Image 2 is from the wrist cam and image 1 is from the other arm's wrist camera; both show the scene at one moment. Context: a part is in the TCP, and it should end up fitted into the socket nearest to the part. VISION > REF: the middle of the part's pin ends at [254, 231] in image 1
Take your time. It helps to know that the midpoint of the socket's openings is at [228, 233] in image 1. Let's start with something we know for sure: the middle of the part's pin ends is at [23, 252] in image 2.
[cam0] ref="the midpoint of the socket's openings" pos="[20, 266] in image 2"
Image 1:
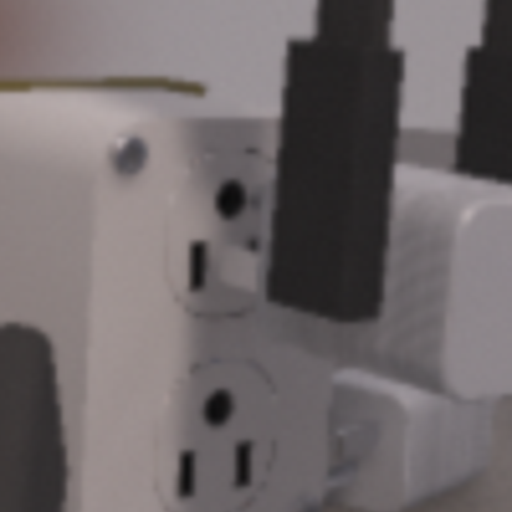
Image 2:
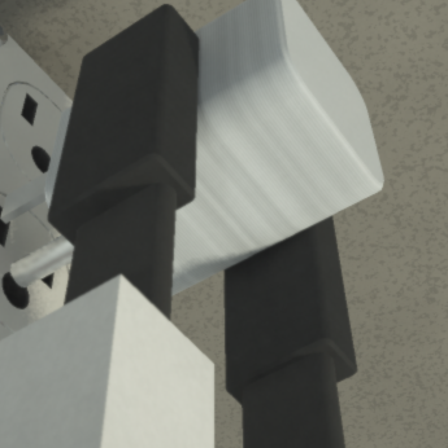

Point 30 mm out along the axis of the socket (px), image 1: [348, 264]
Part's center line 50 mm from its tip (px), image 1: [463, 284]
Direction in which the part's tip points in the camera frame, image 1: [-0.65, -0.17, 0.74]
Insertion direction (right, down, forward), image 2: [-0.82, 0.48, 0.31]
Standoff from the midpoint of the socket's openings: 3 mm
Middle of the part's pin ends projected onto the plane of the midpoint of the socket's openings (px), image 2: [9, 260]
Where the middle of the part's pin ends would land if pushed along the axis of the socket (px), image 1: [242, 228]

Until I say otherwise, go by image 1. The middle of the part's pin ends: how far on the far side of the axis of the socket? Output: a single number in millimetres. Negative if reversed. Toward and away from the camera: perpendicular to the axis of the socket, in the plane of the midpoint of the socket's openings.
3

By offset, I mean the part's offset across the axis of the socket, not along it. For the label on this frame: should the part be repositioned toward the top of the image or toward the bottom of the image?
Bottom

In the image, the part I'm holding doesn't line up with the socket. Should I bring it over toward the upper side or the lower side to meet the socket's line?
lower

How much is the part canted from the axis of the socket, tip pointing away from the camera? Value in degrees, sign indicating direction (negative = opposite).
1
